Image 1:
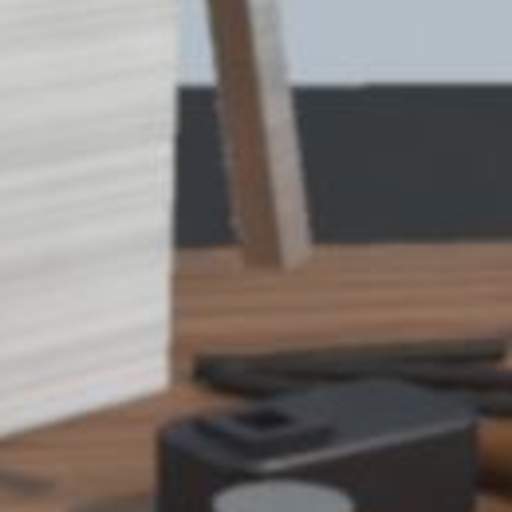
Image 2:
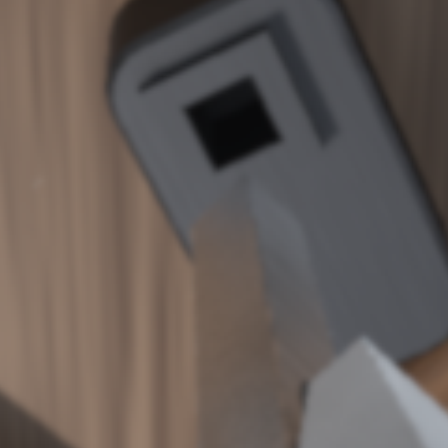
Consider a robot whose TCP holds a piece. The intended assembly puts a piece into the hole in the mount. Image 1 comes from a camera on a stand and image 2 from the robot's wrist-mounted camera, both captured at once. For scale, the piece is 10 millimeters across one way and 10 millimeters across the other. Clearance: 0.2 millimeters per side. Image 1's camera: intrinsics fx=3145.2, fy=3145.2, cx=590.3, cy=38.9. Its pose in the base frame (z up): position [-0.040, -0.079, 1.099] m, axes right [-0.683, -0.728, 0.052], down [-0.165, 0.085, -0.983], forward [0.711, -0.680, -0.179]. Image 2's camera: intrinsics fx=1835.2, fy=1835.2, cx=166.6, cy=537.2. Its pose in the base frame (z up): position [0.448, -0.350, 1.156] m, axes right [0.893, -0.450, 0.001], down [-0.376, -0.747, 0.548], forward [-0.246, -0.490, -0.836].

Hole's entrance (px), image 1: x=263, y=419
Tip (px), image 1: x=276, y=261
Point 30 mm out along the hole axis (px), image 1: x=268, y=266
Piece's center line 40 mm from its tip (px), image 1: x=248, y=56
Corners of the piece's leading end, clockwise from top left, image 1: x=240, y=268, x=269, y=251, x=313, y=254, x=284, y=271
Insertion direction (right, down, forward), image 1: [-0.05, 0.98, 0.18]
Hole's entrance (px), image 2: x=232, y=124
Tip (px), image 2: x=246, y=228
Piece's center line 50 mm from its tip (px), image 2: x=264, y=355
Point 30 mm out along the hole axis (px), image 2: x=240, y=212
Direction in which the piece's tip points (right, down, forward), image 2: [0.00, -0.40, 0.92]
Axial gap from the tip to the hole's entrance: 30.8 mm
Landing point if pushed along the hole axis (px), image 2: x=237, y=135
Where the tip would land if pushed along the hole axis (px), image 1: x=271, y=418
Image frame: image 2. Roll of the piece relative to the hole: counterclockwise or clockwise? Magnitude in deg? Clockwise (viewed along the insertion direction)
Counterclockwise, 19.4°
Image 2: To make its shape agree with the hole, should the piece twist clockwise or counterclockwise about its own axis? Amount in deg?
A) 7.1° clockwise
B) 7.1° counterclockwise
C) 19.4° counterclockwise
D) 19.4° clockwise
D
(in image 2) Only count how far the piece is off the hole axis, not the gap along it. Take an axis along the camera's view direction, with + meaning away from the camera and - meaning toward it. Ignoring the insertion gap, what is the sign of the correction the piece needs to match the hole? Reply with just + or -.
-
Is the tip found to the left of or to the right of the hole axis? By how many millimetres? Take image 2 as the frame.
Right, 0.5 mm
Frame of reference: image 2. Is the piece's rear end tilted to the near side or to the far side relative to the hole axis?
Near side
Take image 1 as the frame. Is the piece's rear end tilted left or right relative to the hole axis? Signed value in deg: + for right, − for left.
-9.3
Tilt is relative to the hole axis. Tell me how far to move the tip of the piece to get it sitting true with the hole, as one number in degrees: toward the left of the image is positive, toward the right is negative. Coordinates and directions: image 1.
9.3°
